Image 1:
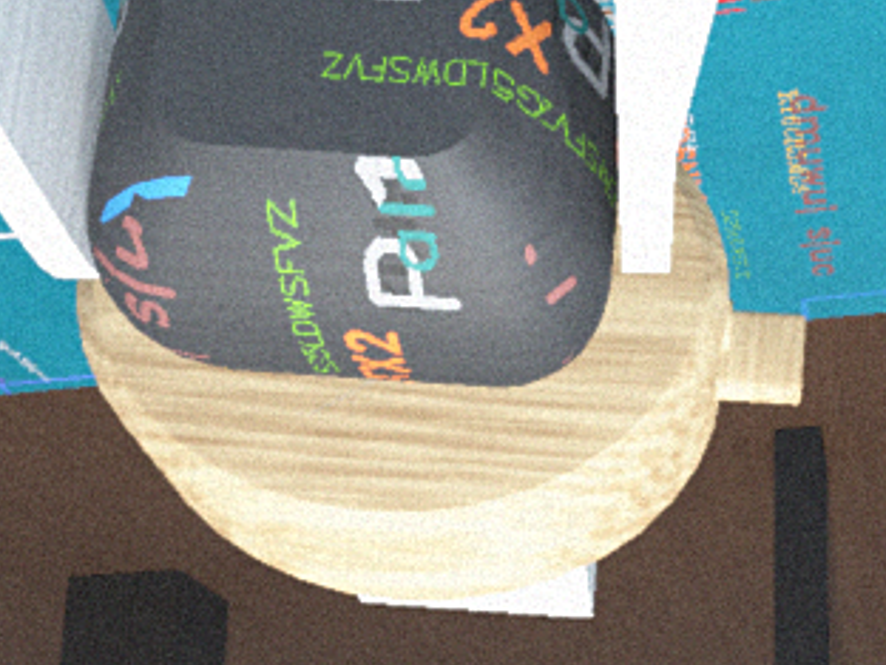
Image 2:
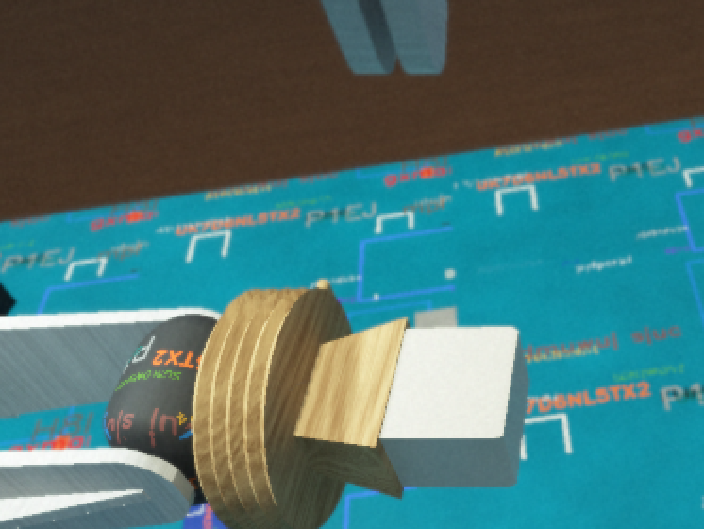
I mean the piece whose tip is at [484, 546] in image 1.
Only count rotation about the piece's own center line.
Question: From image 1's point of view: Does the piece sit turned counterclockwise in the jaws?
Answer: No
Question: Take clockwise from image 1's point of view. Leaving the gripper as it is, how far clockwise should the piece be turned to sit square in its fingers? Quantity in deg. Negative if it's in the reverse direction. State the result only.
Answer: -5
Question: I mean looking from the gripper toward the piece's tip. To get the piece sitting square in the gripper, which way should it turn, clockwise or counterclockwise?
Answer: Counterclockwise
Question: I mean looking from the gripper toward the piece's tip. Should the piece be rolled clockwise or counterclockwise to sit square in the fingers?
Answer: Counterclockwise
